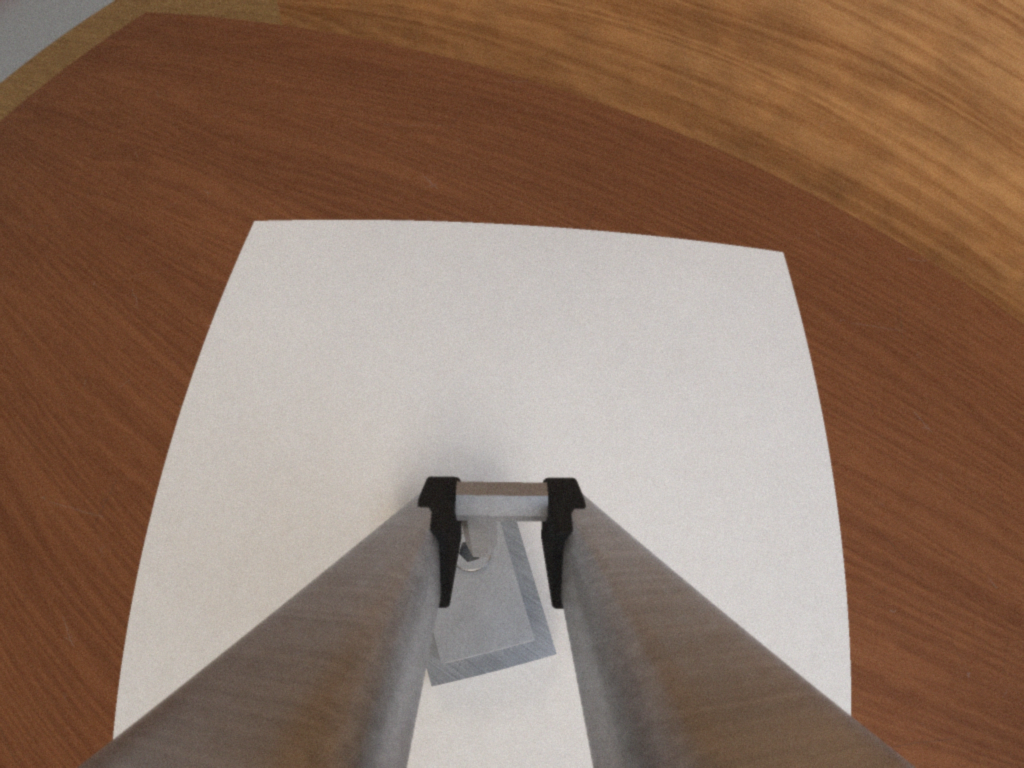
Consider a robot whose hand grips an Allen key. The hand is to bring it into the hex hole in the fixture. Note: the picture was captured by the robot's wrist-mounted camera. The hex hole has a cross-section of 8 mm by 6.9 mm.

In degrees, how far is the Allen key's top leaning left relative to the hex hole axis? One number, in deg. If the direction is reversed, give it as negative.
-0.7

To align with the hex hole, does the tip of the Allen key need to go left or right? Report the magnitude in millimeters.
left, 5 mm

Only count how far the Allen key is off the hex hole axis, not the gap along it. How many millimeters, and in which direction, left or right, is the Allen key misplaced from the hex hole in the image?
5 mm, right

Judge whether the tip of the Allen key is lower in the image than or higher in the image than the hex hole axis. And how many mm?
lower, 8 mm

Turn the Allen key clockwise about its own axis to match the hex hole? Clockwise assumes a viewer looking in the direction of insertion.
no

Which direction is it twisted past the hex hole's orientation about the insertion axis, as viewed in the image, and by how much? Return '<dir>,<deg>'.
clockwise,15.8

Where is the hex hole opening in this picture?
[470, 550]

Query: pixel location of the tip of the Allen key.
[481, 544]

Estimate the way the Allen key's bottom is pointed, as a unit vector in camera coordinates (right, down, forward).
[-0.03, 0.48, 0.87]

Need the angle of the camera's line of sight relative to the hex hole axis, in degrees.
12.3 degrees

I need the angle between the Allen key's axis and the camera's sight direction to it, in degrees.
12.8 degrees

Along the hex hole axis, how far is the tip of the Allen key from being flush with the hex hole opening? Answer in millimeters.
Unclear when looking along the axis: probably 29 to 49 mm. A look from the side would help.

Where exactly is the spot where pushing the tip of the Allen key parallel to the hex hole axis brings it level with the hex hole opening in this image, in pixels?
[486, 574]
